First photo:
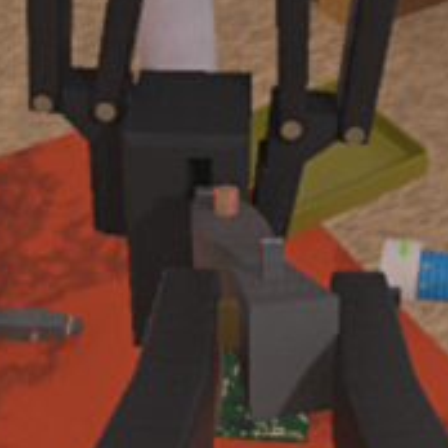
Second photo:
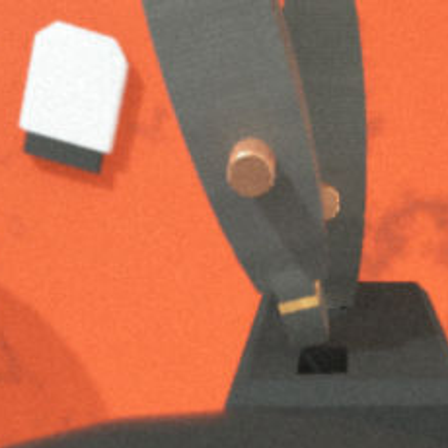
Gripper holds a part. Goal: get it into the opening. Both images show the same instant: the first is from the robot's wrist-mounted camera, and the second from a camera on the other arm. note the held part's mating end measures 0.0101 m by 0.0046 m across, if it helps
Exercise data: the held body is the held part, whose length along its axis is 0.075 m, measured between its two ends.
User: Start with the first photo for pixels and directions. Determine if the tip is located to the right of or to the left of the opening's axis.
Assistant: right
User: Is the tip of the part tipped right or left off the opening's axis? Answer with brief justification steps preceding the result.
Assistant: Tip at [205, 207]
50 mm back along its center line: [256, 295]
If it were straight, that would be at [190, 353]
The difference has a component of 58.4 px right
At about 5.69 px/mm, that's 58.4 / 5.69 = 10.3 mm
Its rear end leans asin(10.3 / 50) = 12° that way, so its tip points left
Answer: left
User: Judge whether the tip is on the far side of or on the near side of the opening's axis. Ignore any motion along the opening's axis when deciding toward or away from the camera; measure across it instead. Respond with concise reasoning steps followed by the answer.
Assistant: The first photo: tip at [205, 207], opening at [199, 180]
The second photo: tip at [311, 327], opening at [322, 360]
Let g be the gap along the axis, d the offset away from the first photo's camera, and s the offset to the right in the first photo
s ≈ 2.0 mm
In the first photo it looks 5.7 mm out along the axis: 0.51 g + 0.86 d - 0.01 s = 5.7
In the second photo it looks 4.1 mm out along the axis: 0.96 g + 0.27 d + 0.03 s = 4.1
Solving: g = 2.8 mm, d = 5.0 mm
Answer: far side
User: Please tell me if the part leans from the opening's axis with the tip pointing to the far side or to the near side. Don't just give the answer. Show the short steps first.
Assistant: Tip at [205, 207]
50 mm back along its center line: [256, 295]
If it were straight, that would be at [190, 353]
The difference has a component of 55.3 px to the near side
At about 4.4 px/mm, that's 55.3 / 4.4 = 12.6 mm
Its rear end leans asin(12.6 / 50) = 15° that way, so its tip points to the far side
Answer: far side
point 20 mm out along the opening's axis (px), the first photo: [193, 229]
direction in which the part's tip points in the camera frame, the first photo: [-0.22, -0.12, 0.97]
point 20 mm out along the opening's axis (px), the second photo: [319, 190]
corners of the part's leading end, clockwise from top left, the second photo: [294, 314], [326, 307], [328, 342], [294, 350]
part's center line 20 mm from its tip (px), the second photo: [265, 174]
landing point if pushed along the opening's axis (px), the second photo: [311, 349]
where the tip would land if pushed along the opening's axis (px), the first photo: [206, 200]
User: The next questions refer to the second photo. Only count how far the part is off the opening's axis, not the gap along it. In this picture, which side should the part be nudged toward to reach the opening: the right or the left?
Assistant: It should be nudged toward the right.
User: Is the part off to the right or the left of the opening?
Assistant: It's off to the left.
